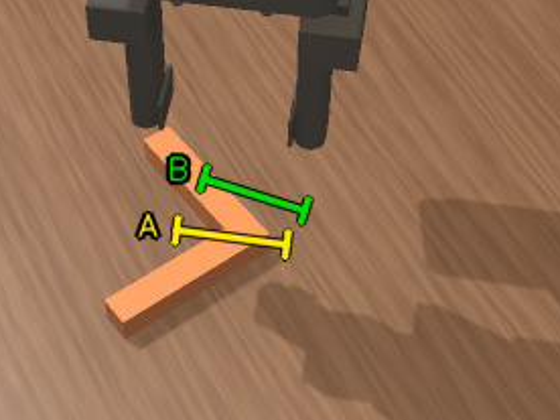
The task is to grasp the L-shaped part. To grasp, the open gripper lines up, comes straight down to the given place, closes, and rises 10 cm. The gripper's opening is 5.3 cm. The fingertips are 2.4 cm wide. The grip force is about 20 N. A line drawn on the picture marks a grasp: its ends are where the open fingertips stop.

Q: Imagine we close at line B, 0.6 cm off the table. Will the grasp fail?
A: Yes.
